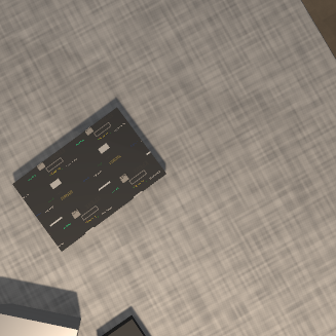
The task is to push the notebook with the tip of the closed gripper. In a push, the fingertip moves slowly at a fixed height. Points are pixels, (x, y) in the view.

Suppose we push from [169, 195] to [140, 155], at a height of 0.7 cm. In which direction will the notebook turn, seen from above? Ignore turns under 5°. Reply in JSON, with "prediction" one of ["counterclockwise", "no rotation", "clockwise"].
{"prediction": "counterclockwise"}
